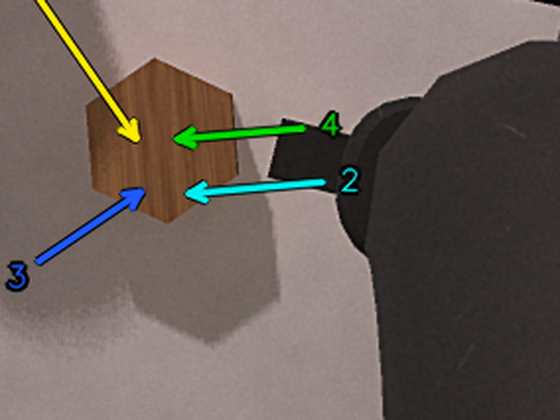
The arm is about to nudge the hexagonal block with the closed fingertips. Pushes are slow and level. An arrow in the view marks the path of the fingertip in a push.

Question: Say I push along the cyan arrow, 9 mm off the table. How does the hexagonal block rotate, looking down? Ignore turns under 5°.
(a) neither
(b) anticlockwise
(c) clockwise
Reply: c
